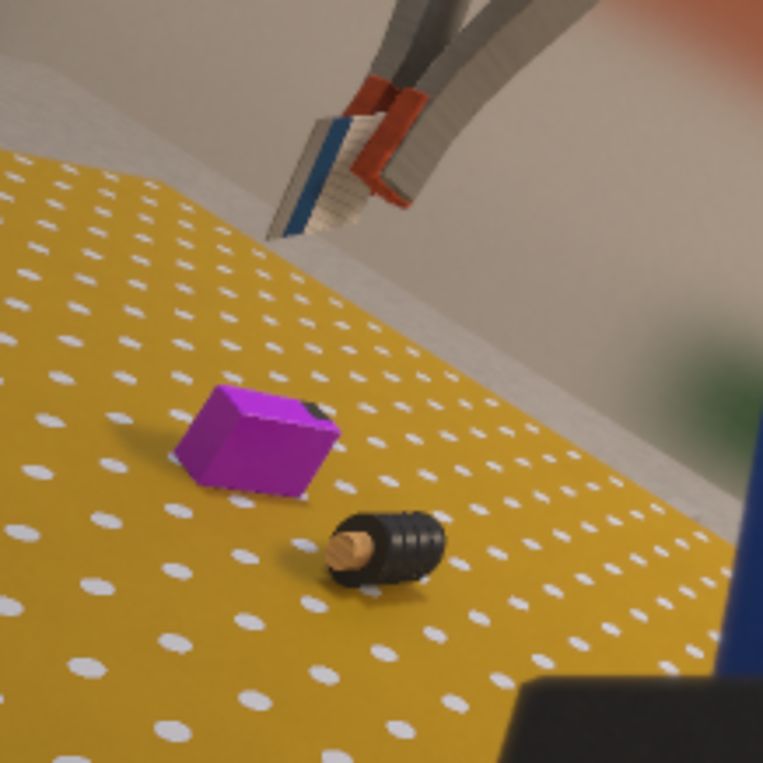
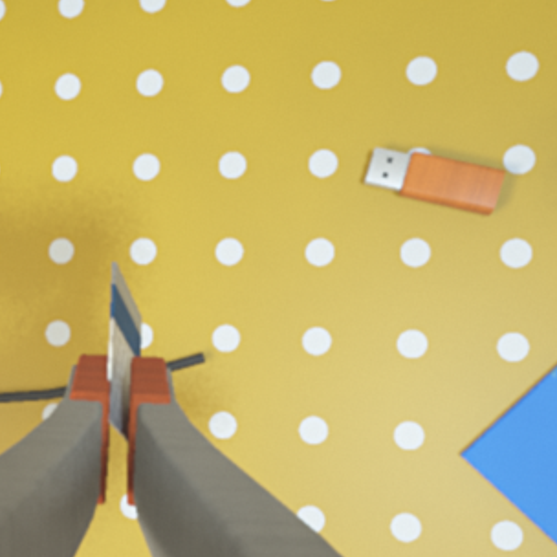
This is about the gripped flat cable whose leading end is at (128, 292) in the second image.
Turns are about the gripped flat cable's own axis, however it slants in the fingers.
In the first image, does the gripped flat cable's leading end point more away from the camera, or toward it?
Toward
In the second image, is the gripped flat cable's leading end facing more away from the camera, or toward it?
Away
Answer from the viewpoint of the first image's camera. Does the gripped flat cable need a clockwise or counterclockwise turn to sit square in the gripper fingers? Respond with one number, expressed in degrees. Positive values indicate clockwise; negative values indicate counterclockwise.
-10.6
